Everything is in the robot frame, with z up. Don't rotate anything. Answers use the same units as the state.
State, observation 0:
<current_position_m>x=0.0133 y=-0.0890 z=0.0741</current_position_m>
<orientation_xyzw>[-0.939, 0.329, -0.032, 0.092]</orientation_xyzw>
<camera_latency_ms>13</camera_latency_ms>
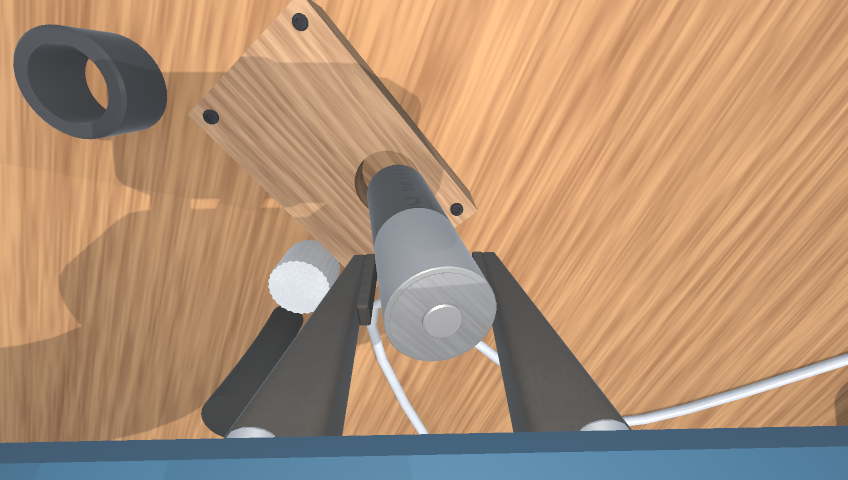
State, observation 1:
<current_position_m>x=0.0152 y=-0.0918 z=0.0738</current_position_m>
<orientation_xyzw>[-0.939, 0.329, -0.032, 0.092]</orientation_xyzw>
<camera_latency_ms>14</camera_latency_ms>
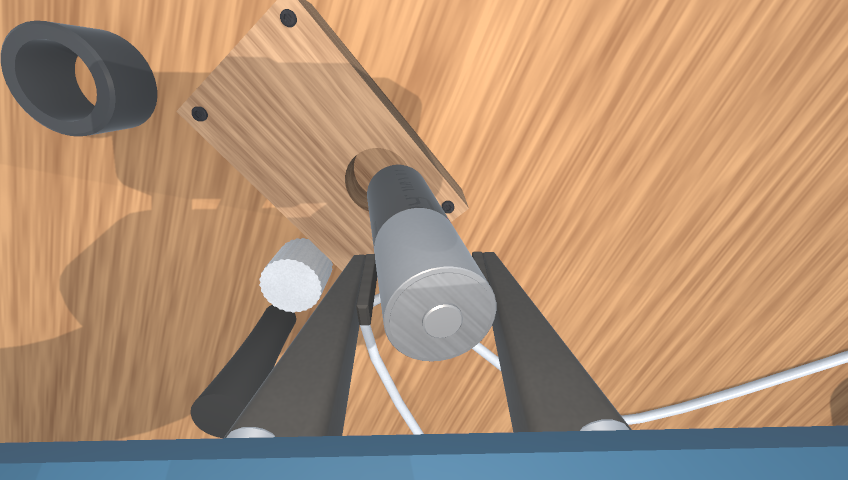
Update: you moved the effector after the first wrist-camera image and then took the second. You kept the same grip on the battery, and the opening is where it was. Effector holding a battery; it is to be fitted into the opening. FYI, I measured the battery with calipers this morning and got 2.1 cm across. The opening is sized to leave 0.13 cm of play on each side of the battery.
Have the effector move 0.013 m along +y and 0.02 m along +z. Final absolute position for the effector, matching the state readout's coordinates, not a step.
x=0.0152 y=-0.0788 z=0.0938
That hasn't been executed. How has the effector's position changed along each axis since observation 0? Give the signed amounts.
x=0.0019 y=-0.0028 z=-0.0003
